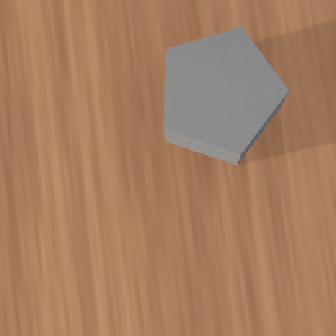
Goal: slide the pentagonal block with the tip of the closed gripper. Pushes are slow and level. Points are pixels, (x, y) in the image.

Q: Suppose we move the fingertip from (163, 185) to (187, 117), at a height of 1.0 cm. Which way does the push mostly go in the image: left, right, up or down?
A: up

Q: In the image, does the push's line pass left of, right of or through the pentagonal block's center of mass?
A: Left of it

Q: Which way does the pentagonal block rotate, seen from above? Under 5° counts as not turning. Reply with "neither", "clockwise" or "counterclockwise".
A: clockwise
